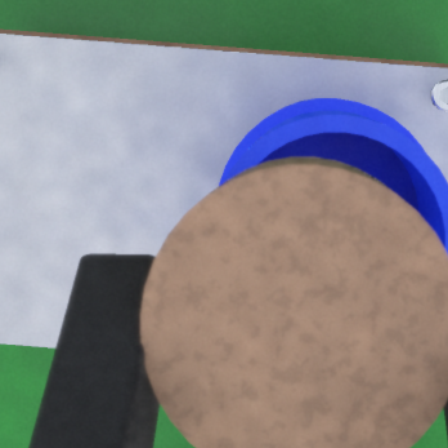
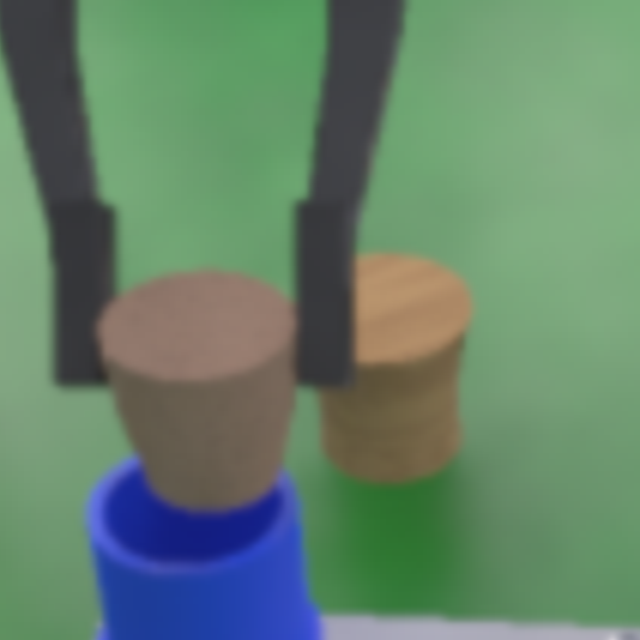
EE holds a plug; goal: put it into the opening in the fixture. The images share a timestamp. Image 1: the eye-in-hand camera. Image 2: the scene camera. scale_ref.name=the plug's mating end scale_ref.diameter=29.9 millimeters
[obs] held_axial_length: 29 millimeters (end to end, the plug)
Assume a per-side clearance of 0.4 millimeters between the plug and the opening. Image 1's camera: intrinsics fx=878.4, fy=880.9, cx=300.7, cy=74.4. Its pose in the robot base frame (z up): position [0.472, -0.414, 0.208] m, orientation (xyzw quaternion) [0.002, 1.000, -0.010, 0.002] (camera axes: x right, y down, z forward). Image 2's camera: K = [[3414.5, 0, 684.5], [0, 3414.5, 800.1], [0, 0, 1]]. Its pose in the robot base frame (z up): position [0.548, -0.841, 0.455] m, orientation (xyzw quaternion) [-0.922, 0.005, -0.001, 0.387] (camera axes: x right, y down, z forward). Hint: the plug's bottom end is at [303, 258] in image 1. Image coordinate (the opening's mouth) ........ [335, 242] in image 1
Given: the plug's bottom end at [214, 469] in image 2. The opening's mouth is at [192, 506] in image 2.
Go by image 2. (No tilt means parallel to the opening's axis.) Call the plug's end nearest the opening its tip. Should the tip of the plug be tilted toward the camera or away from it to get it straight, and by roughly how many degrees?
Away from the camera, 2°
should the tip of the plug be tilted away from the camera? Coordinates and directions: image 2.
yes
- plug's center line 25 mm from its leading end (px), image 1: [302, 313]
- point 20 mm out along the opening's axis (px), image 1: [341, 272]
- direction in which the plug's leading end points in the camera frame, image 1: [0.01, -0.02, 1.00]
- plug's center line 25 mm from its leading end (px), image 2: [200, 346]
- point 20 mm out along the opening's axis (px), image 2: [179, 412]
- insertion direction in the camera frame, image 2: [0.00, 0.71, 0.70]
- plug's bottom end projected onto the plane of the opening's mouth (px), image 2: [218, 503]
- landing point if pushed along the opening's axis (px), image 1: [303, 248]
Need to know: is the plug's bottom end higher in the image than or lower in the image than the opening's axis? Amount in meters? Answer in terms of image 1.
lower, 0.0007 m
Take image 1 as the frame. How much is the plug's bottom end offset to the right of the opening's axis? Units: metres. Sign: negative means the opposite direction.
-0.0044
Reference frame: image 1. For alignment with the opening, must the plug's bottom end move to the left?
no
